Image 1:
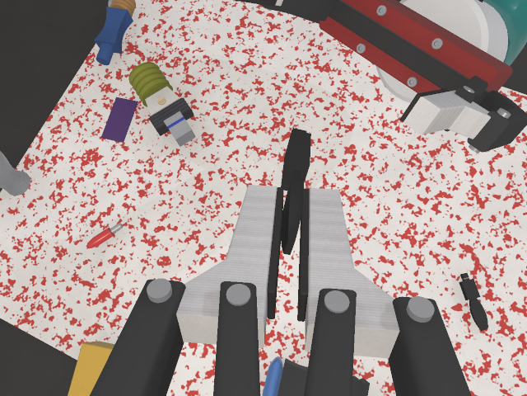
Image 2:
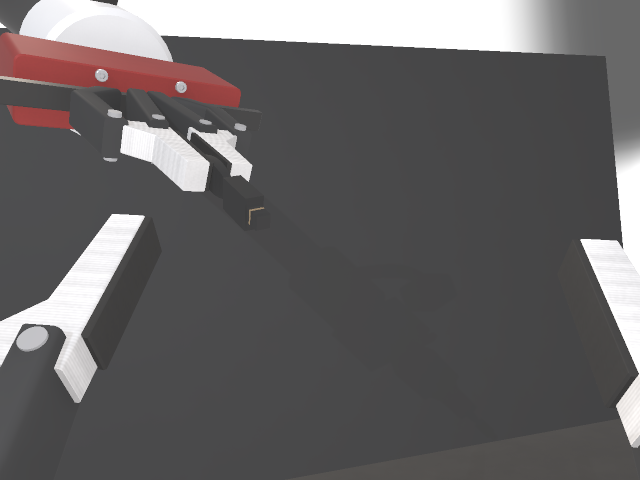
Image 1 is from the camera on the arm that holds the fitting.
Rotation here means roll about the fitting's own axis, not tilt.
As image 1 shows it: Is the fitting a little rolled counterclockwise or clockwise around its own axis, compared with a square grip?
clockwise
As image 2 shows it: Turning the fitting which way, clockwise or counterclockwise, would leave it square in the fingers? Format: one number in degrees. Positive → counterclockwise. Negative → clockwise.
-11
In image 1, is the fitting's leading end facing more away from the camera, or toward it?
away
